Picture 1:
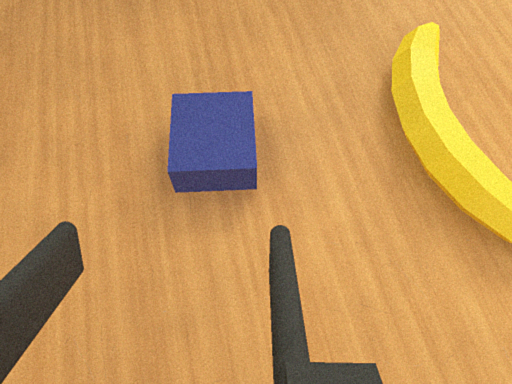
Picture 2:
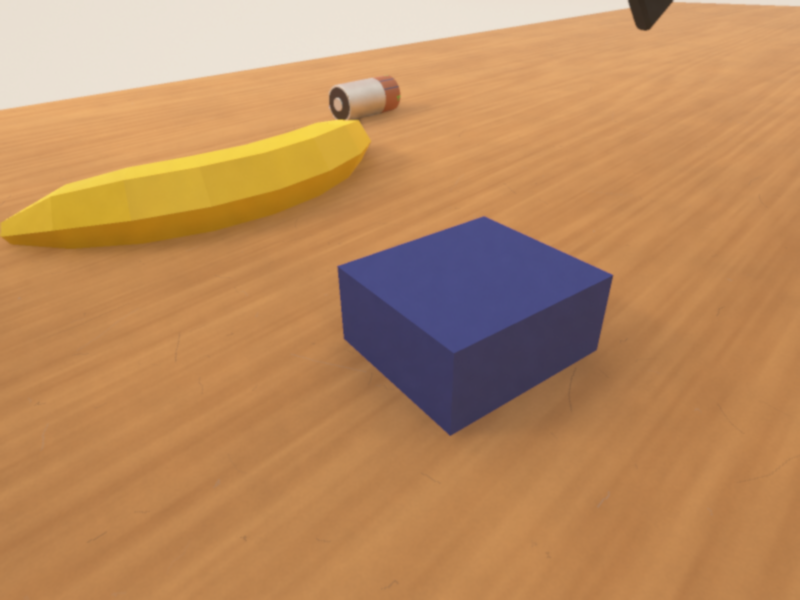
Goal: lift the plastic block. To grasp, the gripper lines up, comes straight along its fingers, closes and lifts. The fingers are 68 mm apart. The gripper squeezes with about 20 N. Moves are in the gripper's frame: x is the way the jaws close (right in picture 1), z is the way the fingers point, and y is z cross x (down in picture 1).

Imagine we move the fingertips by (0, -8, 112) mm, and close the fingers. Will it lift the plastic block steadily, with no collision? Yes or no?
Yes
